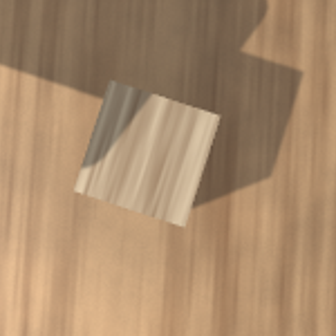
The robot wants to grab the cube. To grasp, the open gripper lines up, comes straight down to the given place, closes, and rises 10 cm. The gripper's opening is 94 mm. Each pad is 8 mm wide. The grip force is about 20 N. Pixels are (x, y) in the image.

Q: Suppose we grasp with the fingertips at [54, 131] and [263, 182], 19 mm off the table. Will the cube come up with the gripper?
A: Yes.
